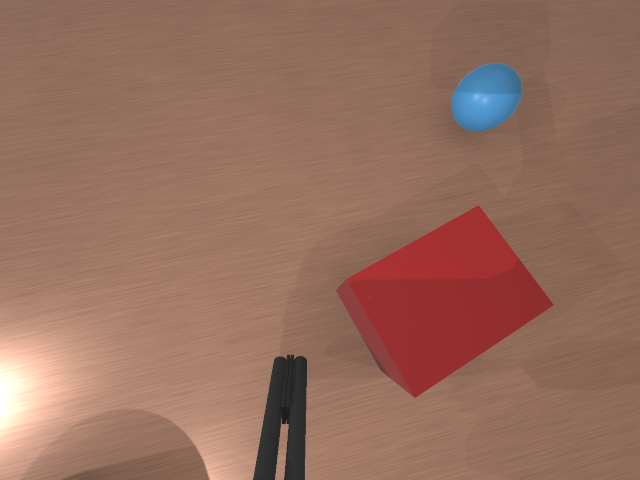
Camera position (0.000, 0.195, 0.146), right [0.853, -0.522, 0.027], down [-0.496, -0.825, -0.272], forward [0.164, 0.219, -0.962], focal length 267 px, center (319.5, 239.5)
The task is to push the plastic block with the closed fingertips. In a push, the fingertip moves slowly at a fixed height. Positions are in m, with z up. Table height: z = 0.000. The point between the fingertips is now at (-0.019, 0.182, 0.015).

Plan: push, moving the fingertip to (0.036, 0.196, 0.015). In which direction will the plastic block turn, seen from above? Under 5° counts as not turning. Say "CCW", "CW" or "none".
CW

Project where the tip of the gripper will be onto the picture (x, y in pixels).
(372, 275)

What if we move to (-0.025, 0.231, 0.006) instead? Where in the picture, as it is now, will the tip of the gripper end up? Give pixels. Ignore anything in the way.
(234, 280)
